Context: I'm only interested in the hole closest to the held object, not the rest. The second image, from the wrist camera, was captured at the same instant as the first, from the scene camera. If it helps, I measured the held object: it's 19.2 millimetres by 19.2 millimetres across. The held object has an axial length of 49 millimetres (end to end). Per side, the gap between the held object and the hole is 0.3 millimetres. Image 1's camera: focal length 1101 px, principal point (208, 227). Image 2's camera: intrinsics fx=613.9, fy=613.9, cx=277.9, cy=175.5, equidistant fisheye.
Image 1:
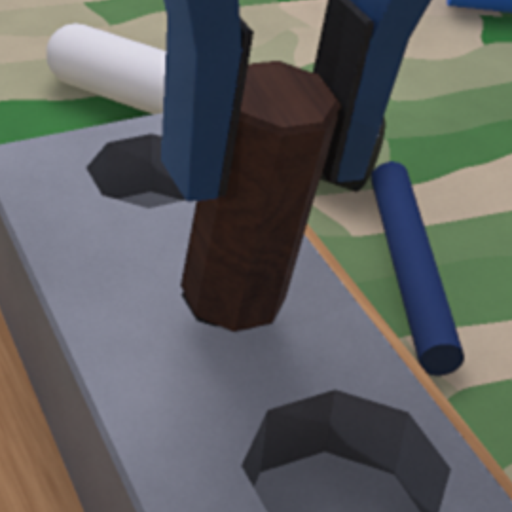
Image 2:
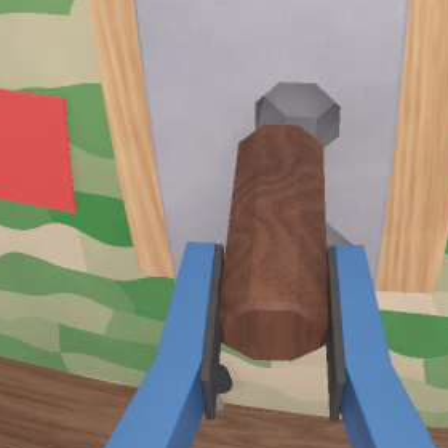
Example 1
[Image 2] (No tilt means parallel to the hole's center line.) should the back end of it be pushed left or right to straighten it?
left
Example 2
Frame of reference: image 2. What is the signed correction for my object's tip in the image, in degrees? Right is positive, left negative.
4°
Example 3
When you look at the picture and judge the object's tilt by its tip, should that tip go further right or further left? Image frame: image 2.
The tip should go further right.
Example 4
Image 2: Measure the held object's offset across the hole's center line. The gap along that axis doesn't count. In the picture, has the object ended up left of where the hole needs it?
Yes
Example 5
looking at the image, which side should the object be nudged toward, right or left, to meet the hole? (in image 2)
right
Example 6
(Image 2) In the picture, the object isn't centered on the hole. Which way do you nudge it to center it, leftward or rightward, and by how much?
Rightward, 2.5 mm
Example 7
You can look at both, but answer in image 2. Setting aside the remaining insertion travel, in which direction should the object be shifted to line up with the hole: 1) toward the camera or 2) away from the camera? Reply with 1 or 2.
1
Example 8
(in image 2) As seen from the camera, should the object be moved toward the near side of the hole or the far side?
near
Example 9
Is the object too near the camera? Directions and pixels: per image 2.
No
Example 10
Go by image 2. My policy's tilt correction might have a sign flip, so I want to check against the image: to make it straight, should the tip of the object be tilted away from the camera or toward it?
The tip should be tilted away from the camera.
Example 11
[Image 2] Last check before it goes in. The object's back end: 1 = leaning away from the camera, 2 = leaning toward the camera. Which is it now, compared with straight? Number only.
1
